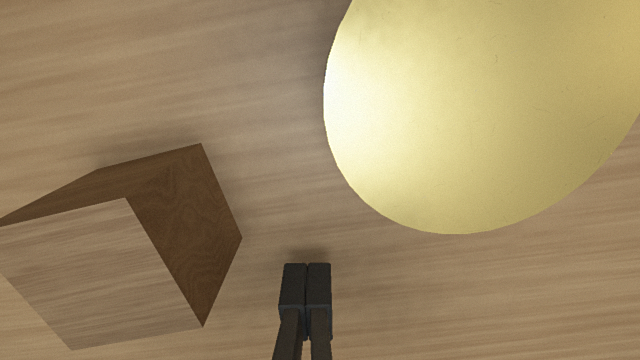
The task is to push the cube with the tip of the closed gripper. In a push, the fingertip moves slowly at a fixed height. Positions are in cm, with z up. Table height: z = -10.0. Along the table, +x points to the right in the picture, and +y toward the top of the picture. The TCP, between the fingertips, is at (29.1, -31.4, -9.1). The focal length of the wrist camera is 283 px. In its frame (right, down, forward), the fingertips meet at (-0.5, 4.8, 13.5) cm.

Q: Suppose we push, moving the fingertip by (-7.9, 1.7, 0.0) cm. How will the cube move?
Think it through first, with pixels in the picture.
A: The push goes from (308, 280) to (135, 250).
In the picture, it goes mostly left.
The center of mass is at (142, 236). Projected to the push's height, it's at (163, 216).
The push's line passes below the center of mass.
Pushing left, below the center of mass, turns it clockwise.
Answer: It slides, and turns clockwise by about 15° (seen from above).

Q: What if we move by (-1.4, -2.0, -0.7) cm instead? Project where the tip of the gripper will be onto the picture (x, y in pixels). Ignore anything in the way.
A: (283, 300)
